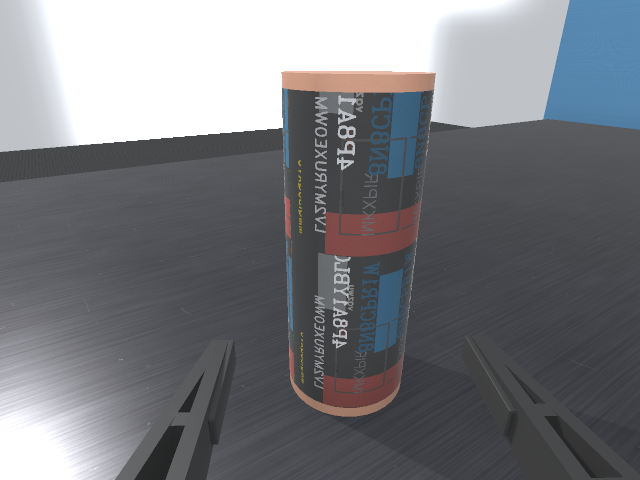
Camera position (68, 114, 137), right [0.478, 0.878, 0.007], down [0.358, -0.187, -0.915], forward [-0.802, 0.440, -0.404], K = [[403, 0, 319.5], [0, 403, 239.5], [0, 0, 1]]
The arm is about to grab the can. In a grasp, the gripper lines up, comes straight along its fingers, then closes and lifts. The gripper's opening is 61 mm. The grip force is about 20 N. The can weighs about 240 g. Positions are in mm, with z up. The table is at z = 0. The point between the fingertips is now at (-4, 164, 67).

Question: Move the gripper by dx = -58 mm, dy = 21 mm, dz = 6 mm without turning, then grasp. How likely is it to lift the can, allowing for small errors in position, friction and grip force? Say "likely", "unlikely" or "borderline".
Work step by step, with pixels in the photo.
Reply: Open fingertips: (240, 239) and (393, 237)
Their height above the table: 73 mm
Way in: a finger hits the can at (403, 247).
Answer: unlikely
